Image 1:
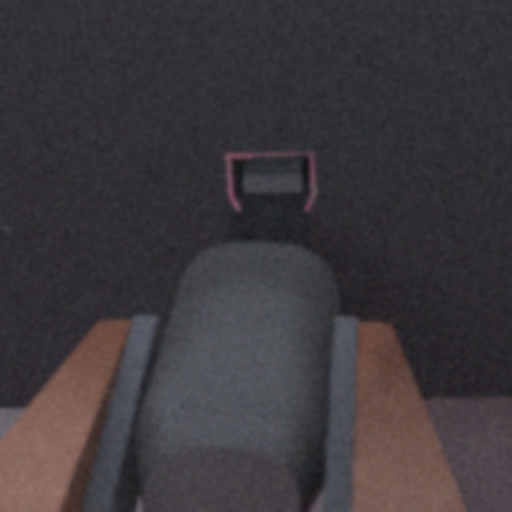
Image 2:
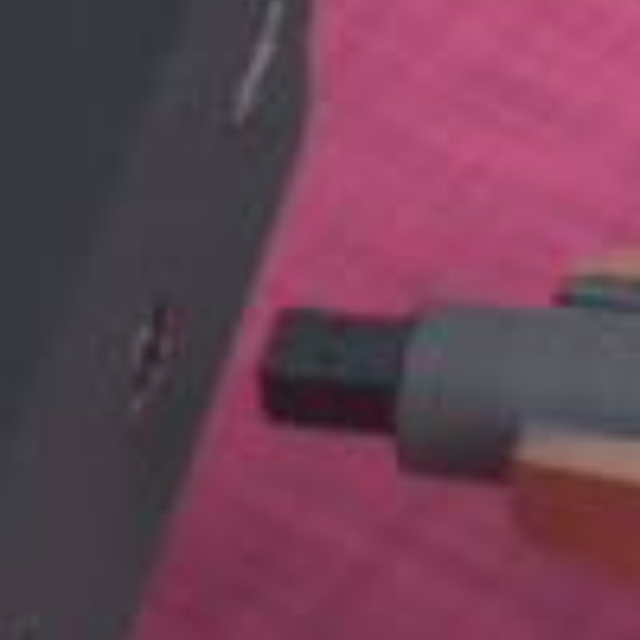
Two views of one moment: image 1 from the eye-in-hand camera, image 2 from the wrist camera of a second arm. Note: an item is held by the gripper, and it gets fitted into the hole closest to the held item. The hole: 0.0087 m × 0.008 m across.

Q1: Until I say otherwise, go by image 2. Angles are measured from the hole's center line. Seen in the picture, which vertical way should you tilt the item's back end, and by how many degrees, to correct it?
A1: Down, 5°

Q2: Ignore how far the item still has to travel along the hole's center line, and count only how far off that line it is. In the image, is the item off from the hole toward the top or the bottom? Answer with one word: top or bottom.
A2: top

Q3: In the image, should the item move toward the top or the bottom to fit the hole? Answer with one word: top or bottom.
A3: bottom

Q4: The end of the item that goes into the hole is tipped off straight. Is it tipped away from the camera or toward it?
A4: away

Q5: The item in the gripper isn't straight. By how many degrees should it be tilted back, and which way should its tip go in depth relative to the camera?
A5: 5°, tip toward the camera
